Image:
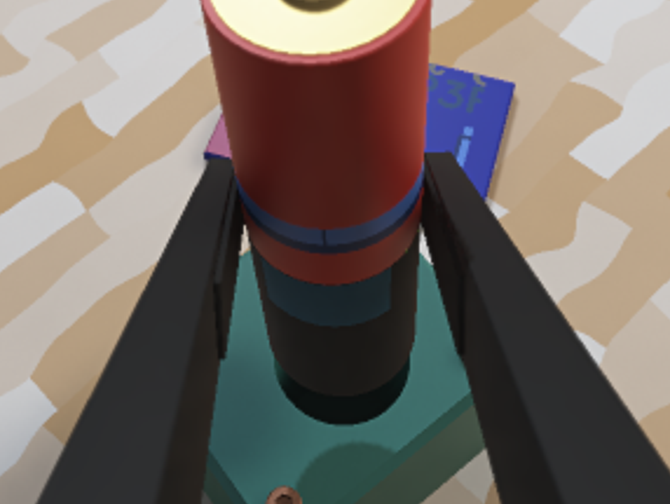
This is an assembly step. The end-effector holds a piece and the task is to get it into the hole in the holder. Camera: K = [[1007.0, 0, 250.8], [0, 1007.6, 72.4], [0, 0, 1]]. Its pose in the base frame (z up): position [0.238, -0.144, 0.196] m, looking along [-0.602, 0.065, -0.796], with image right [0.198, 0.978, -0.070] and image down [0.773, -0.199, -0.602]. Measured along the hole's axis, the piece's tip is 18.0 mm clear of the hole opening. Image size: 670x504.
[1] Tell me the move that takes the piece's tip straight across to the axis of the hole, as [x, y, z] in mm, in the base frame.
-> [-2.3, 0.7, 0.0]
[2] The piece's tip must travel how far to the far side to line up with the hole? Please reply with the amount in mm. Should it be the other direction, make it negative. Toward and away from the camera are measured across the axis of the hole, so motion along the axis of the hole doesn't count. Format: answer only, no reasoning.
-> 2.4
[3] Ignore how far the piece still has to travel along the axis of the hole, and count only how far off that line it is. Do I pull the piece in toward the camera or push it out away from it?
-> Push it out away from the camera, 2.4 mm.
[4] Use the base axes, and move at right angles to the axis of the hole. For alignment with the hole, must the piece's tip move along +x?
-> no
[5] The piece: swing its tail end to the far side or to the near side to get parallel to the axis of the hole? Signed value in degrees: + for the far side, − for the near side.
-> -3
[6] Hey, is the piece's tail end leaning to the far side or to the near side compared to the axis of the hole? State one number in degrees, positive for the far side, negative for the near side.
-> 3
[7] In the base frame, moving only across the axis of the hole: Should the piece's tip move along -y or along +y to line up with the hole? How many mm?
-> 0.7 mm +y
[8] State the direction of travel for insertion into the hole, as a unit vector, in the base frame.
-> [0.00, 0.00, -1.00]
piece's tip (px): (340, 325)
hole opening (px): (341, 356)
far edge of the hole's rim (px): (341, 293)
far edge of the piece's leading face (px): (341, 260)
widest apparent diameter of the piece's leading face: 148 px
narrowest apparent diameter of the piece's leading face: 136 px
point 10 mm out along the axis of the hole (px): (341, 331)
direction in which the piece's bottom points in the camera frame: [0.10, 0.64, 0.76]
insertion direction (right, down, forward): [0.07, 0.60, 0.80]
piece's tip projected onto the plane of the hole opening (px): (340, 371)
